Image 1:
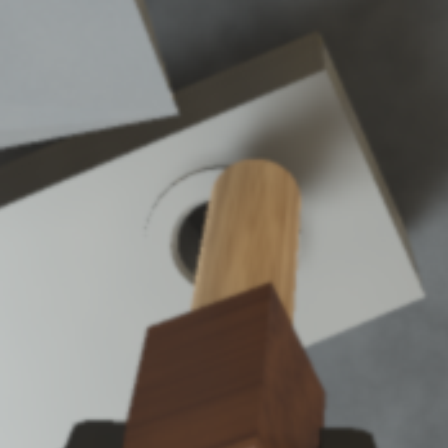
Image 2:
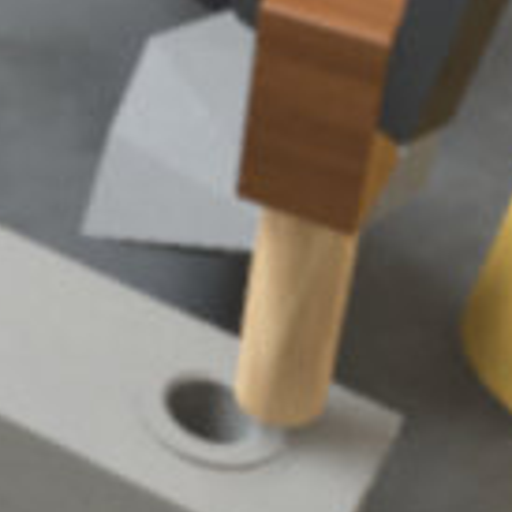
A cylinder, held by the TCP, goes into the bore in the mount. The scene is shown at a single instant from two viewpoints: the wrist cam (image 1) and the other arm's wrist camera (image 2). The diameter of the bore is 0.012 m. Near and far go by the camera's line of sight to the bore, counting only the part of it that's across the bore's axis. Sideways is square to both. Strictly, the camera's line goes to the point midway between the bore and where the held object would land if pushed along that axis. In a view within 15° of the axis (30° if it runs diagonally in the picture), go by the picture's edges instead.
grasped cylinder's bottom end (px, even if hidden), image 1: [256, 195]
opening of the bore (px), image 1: [222, 244]
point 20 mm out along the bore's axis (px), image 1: [219, 300]
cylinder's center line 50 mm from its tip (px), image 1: [229, 421]
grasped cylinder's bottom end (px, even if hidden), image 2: [279, 399]
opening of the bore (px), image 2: [213, 407]
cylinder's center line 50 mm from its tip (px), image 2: [328, 107]
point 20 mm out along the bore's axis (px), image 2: [252, 296]
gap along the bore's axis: 1.9 mm
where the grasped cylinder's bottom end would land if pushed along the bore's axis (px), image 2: [275, 409]
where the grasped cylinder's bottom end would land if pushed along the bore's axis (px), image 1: [256, 191]

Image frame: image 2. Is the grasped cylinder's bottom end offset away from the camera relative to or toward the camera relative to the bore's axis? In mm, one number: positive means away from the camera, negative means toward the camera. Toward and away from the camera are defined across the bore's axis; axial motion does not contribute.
3.8

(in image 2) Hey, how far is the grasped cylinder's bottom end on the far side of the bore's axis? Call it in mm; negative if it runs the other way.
3.8

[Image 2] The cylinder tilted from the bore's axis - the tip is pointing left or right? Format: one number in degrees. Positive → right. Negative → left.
8

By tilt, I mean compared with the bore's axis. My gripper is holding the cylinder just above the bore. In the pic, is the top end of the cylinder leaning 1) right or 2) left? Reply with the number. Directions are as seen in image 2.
2

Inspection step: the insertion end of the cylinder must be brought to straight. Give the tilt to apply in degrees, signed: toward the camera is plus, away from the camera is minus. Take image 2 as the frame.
6°

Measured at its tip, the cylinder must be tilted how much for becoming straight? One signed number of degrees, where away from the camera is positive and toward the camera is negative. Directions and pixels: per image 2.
-6°
